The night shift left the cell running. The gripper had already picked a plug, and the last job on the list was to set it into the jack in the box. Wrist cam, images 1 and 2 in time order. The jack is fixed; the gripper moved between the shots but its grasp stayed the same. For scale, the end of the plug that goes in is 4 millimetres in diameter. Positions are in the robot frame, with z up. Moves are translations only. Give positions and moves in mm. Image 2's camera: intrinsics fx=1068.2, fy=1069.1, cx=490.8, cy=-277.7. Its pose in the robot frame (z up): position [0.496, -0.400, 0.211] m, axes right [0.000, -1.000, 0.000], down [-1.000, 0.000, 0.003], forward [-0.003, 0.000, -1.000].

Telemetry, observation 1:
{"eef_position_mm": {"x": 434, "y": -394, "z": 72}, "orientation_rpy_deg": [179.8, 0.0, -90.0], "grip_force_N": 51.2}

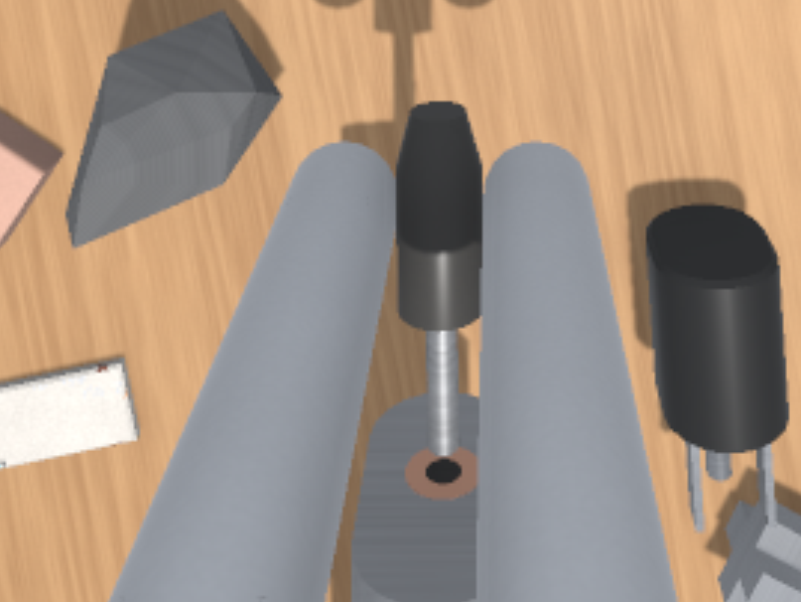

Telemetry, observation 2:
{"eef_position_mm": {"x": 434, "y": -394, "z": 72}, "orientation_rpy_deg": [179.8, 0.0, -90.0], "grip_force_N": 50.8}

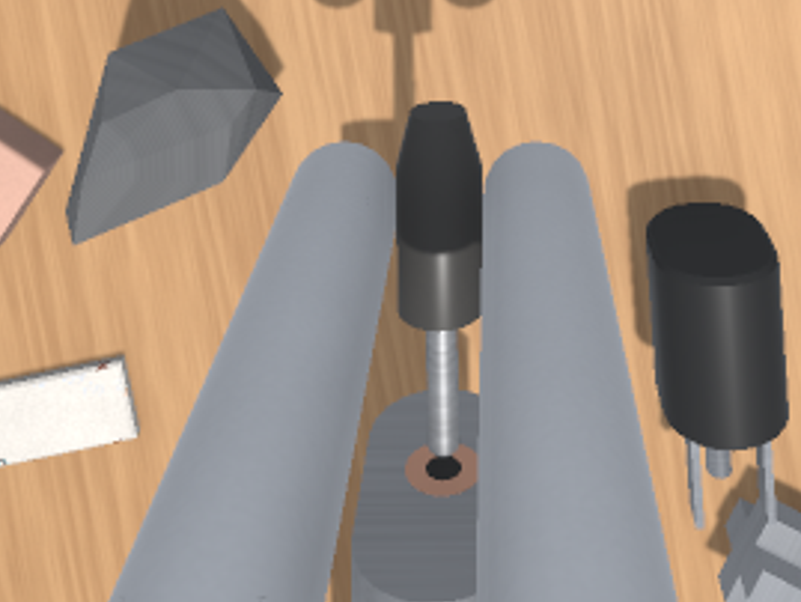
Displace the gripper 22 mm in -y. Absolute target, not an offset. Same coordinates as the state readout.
{"x": 434, "y": -416, "z": 72}
